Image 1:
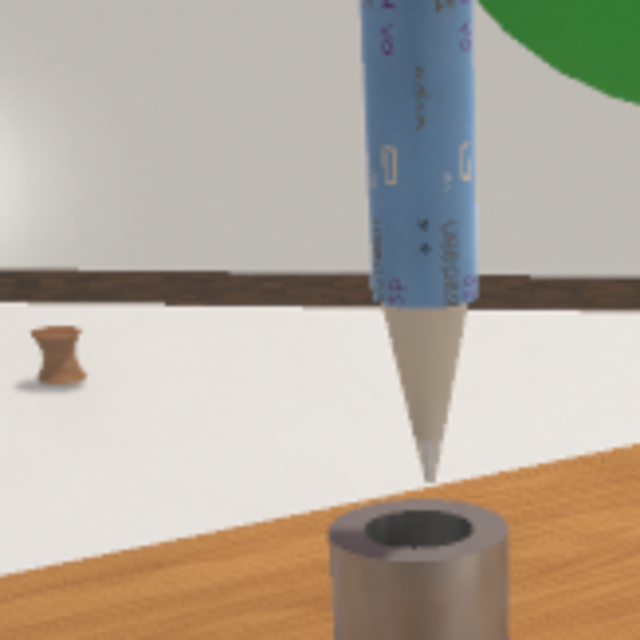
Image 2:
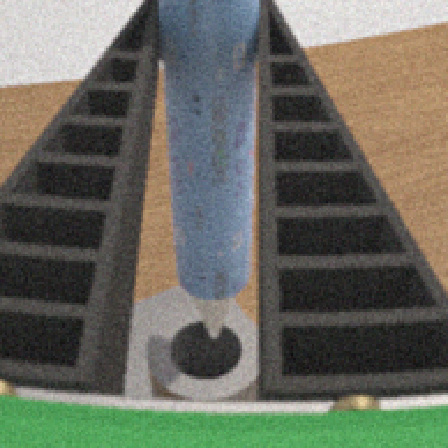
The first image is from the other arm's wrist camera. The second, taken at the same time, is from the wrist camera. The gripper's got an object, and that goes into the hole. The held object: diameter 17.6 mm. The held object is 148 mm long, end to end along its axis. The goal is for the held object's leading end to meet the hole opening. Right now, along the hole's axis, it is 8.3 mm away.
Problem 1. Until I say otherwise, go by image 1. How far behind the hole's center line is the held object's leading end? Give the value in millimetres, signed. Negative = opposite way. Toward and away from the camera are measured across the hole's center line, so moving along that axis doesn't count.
+0.7
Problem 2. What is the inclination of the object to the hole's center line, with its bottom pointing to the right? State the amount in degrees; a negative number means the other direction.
0
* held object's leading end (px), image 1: (430, 482)
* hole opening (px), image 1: (418, 529)
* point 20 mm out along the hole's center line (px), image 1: (414, 417)
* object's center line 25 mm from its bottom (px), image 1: (426, 338)
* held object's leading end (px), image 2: (214, 335)
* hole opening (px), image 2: (205, 349)
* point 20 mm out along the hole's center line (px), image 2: (204, 313)
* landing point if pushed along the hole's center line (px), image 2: (214, 349)
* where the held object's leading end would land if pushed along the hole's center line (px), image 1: (431, 527)
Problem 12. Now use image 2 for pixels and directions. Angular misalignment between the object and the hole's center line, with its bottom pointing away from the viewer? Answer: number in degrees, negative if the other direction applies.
0
